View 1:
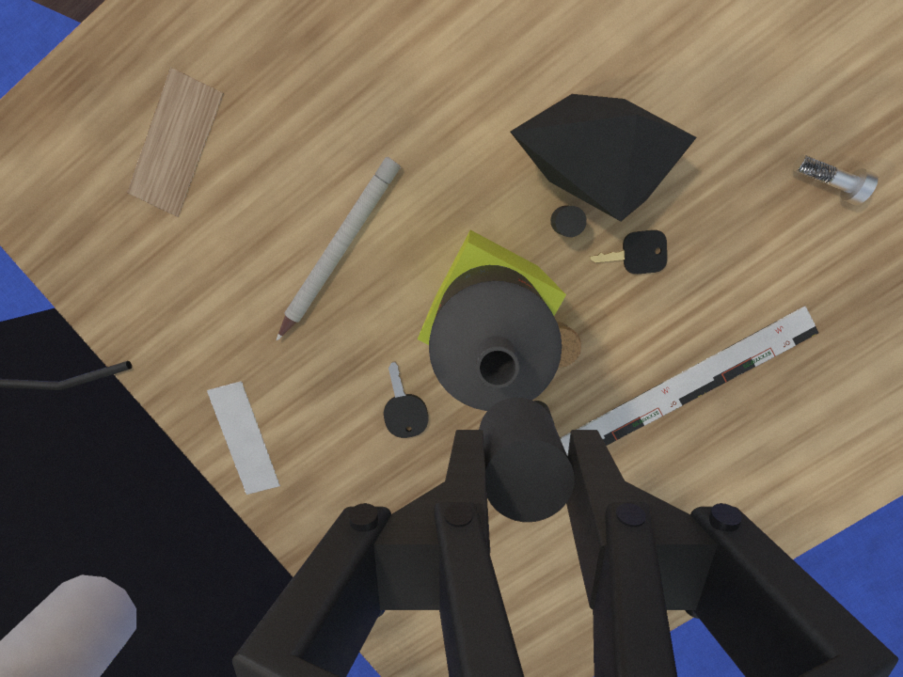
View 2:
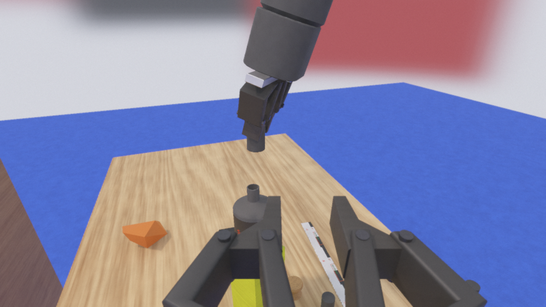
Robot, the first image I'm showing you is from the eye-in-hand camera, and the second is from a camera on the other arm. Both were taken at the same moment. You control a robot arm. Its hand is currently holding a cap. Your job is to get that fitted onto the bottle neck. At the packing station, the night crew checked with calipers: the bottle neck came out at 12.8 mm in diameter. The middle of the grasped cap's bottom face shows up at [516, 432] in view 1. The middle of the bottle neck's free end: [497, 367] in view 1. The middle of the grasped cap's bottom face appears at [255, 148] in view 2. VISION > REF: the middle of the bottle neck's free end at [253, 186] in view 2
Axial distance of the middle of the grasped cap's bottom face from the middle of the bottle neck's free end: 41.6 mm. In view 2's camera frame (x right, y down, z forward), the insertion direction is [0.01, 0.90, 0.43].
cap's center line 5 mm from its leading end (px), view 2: [255, 143]
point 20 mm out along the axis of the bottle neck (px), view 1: [500, 388]
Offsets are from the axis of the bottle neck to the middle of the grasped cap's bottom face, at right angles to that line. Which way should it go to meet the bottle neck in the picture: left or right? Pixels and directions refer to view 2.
Left
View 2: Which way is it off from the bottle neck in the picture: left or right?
Right
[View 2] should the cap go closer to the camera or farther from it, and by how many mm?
closer to the camera, 1 mm
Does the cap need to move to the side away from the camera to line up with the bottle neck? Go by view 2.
No
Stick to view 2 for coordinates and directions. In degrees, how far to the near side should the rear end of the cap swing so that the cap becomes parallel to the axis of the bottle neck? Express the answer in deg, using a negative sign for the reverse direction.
1
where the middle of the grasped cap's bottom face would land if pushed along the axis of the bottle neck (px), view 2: [257, 186]
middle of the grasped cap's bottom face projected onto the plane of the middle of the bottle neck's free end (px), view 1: [507, 380]
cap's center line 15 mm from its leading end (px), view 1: [523, 461]
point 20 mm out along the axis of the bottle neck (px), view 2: [252, 169]
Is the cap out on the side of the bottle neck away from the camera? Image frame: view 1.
Yes
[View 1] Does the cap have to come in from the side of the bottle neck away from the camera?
Yes
